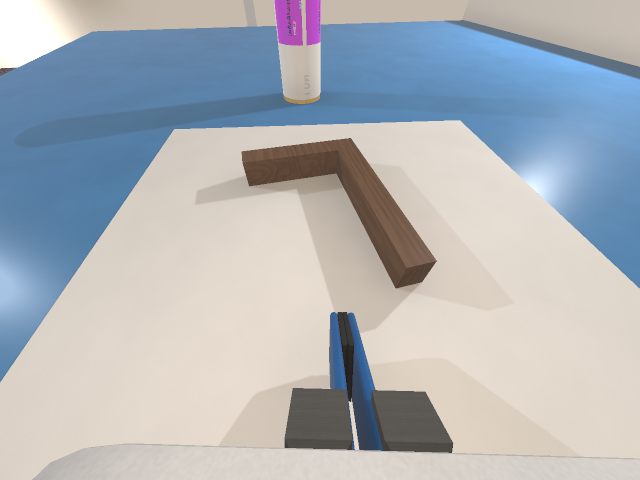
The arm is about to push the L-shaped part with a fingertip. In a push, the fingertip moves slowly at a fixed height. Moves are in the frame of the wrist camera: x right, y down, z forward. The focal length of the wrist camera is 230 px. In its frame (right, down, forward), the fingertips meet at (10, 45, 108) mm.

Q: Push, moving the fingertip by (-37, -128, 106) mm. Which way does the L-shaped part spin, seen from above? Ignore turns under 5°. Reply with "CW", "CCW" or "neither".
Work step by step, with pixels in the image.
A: The push goes from (341, 335) to (291, 150).
In the image, it goes mostly up.
The center of mass is at (337, 183).
The push's line passes left of the center of mass.
Pushing up, left of the center of mass, turns it clockwise.
Answer: CW
